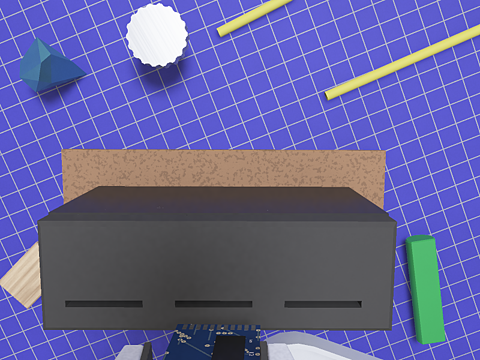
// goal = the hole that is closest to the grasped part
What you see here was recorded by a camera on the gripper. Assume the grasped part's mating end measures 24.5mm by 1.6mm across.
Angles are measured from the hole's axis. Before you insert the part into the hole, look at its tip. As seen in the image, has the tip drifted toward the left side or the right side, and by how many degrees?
The right side, 3 degrees
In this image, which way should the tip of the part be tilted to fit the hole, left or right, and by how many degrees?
Left, 3 degrees
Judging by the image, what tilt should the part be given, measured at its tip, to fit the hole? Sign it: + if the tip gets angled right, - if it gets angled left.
-3°
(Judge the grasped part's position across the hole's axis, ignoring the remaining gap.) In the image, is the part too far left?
No
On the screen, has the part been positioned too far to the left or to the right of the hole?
It has been positioned too far to the right.
